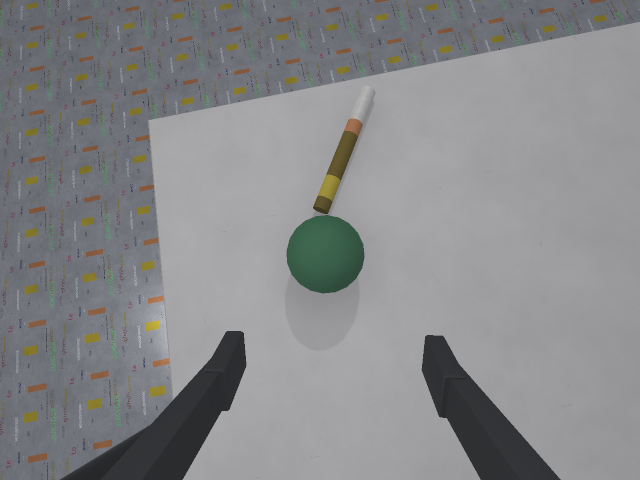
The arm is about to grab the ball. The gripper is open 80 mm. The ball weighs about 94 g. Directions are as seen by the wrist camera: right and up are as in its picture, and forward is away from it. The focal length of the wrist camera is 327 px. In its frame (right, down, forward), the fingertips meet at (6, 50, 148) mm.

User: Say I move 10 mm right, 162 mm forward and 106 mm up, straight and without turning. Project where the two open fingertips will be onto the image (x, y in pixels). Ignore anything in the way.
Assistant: (294, 181) and (379, 181)

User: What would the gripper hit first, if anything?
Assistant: Nothing

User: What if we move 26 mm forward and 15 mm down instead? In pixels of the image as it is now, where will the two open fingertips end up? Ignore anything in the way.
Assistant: (256, 361) and (407, 365)

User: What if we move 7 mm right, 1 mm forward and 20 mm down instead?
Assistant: (261, 392) and (437, 397)

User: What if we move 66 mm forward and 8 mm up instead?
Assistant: (268, 303) and (391, 305)

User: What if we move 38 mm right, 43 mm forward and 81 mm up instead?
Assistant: (326, 187) and (465, 187)
